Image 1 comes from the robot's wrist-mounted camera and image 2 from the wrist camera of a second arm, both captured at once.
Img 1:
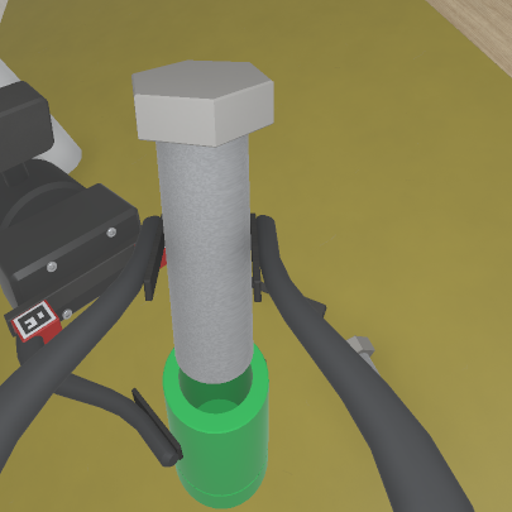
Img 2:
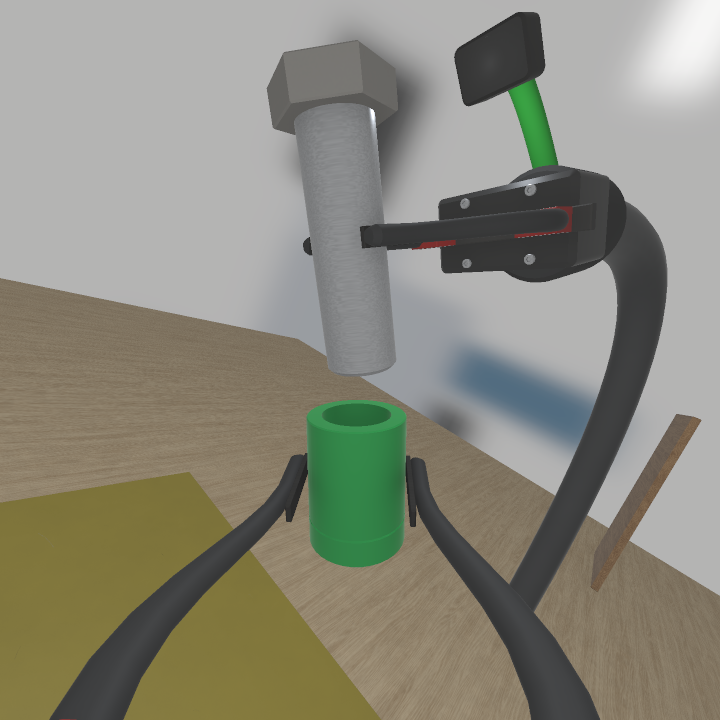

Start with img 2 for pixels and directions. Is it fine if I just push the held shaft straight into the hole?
Not yet. Tilt the held shaft's rear end 6 deg right and 6 deg away from the camera, pivoting on its leading end. Shift the held shaft 2 mm left and 3 mm toward the camera. Then guide it straight in.
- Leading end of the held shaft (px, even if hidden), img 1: (214, 351)
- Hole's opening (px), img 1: (215, 373)
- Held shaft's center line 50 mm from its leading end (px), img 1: (206, 214)
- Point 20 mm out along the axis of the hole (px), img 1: (212, 335)
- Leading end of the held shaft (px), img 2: (362, 366)
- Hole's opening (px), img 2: (356, 413)
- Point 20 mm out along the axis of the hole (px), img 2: (356, 359)
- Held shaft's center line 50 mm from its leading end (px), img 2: (346, 220)
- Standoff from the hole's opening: 17 mm
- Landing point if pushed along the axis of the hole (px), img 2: (362, 411)
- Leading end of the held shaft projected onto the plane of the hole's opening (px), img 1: (216, 384)
